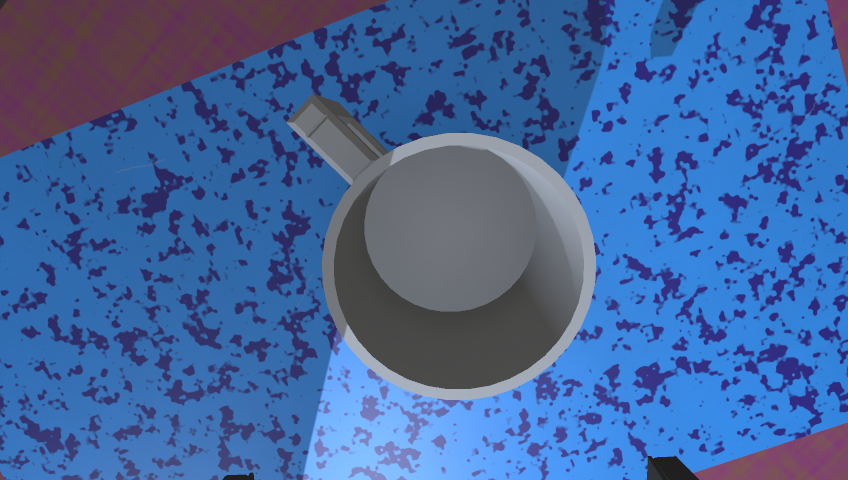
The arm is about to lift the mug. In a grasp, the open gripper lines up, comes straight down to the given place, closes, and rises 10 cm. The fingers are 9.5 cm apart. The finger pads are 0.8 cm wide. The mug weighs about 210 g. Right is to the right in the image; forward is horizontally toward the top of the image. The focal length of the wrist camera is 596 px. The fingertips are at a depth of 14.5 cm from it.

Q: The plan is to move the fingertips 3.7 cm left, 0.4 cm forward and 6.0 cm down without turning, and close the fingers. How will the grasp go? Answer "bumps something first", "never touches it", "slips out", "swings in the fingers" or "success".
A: bumps something first

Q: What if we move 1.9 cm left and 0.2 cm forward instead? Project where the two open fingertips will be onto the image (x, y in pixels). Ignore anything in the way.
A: (176, 477) and (566, 461)

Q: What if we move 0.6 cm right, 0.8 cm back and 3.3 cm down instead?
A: (308, 448) and (625, 435)

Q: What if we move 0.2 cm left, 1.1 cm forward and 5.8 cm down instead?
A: (296, 358) and (580, 345)

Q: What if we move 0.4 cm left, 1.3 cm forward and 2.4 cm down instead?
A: (263, 397) and (605, 381)

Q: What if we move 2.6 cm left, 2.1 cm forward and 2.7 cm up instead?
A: (78, 469) and (568, 448)
